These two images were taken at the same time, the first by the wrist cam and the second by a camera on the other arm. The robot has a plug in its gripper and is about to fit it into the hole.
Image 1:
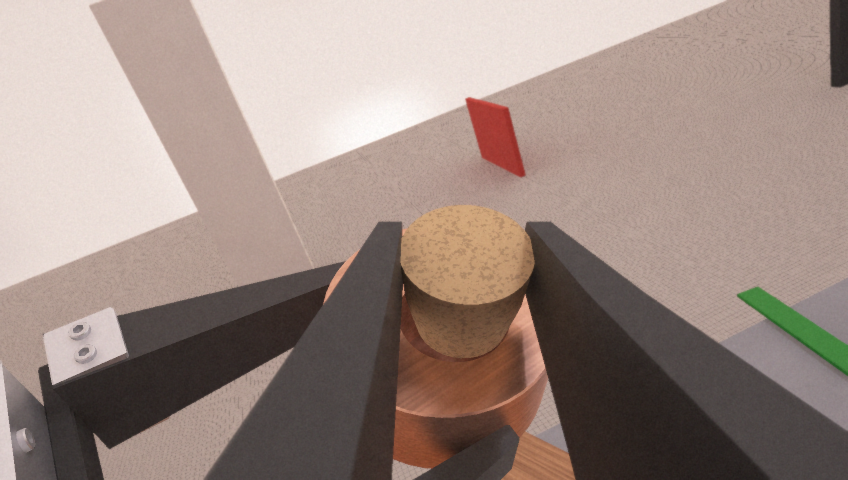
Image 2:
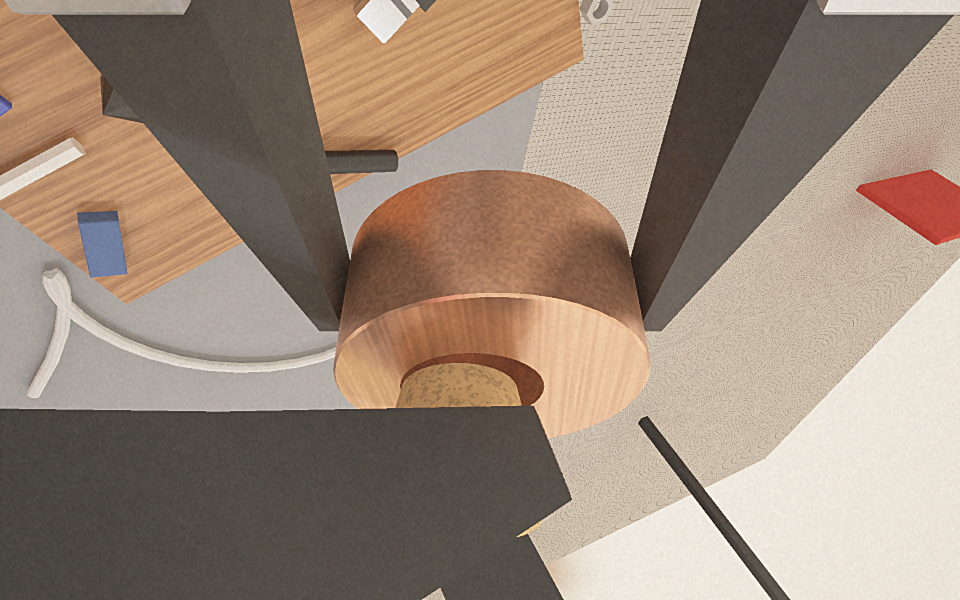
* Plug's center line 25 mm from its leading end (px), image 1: (466, 251)
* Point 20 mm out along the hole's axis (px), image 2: (471, 489)
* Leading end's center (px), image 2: (459, 391)
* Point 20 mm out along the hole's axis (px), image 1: (457, 260)
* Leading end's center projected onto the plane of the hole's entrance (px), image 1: (461, 319)
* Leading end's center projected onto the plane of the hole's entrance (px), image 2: (459, 390)
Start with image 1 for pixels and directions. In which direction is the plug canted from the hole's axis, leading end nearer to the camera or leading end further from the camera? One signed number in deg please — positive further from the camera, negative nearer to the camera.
0
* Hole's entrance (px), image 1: (454, 313)
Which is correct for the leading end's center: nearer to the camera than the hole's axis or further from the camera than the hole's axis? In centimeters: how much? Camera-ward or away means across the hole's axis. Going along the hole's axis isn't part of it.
Nearer, 0.17 cm
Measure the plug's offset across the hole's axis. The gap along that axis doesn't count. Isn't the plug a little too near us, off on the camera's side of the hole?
Yes
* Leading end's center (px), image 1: (461, 318)
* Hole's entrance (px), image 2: (472, 389)
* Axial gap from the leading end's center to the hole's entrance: 0.03 cm
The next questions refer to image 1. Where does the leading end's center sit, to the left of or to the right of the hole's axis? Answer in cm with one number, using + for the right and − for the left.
0.19
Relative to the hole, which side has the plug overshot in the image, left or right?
Right
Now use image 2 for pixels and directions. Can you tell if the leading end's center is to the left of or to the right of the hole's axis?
Left
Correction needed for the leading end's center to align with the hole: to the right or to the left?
Right
